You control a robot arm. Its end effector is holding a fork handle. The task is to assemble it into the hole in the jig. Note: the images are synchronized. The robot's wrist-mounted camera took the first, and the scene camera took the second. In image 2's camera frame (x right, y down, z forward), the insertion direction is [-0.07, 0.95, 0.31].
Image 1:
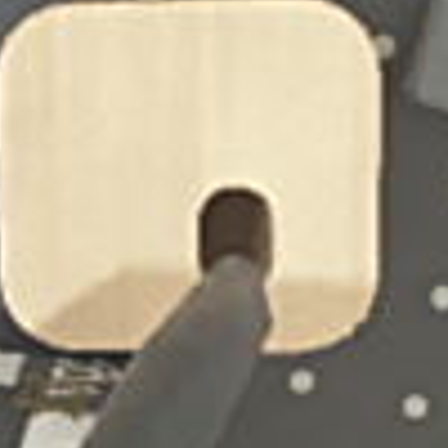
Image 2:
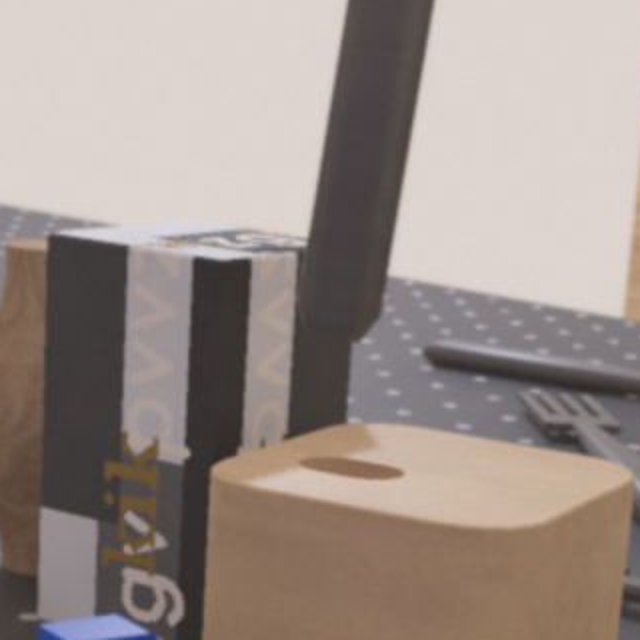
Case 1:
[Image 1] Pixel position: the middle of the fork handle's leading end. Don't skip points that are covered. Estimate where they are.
[243, 296]

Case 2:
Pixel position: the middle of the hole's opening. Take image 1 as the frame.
[235, 240]

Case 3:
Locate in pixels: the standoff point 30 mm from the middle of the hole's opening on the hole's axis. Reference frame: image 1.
[250, 286]

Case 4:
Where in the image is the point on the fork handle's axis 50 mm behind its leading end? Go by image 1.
[170, 403]

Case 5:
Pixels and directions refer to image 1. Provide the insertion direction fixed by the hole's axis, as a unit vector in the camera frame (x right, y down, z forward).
[0.12, -0.14, 0.98]

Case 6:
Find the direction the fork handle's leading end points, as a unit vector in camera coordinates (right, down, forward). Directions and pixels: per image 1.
[0.31, -0.12, 0.94]

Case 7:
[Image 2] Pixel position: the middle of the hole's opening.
[351, 468]

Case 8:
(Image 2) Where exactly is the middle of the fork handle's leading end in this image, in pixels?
[333, 338]

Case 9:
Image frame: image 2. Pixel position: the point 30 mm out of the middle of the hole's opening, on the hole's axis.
[366, 247]

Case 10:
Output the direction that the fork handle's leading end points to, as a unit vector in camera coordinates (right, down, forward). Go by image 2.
[-0.17, 0.97, 0.15]

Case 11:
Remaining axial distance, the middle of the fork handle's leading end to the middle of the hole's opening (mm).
17 mm

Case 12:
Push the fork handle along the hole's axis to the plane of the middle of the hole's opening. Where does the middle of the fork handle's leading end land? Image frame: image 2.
[325, 463]

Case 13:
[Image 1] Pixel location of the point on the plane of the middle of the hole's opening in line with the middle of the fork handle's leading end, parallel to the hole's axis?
[236, 269]

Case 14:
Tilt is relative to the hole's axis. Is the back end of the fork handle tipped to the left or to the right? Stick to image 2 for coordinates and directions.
right

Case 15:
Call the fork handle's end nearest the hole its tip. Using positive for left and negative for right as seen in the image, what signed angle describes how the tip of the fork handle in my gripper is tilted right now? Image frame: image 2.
5.8°

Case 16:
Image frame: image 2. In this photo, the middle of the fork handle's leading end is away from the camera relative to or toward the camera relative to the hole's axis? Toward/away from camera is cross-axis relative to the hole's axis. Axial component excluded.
away

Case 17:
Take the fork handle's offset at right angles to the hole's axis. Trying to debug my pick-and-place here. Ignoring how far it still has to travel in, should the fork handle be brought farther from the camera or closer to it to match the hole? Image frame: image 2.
Closer

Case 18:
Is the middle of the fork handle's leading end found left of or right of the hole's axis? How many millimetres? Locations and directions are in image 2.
left, 4 mm

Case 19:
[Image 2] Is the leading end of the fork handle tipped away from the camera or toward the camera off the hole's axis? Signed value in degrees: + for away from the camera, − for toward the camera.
-9.3

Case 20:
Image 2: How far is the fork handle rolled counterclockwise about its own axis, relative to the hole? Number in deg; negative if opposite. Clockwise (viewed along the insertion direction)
13.2

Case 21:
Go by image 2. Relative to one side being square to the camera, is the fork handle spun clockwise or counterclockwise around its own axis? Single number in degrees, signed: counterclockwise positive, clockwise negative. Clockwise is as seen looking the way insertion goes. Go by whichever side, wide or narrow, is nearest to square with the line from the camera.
-13.8
